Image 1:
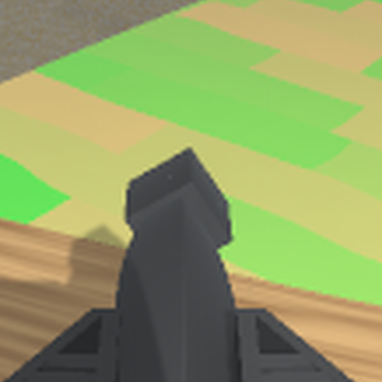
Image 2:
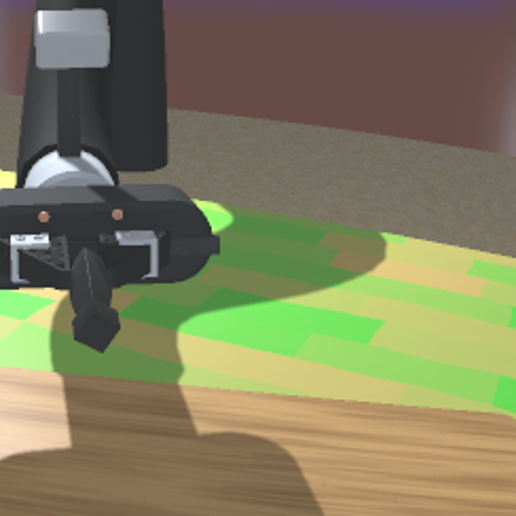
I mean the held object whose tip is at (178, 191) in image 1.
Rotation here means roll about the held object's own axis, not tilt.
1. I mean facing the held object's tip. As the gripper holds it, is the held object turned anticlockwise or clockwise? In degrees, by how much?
clockwise, 32°
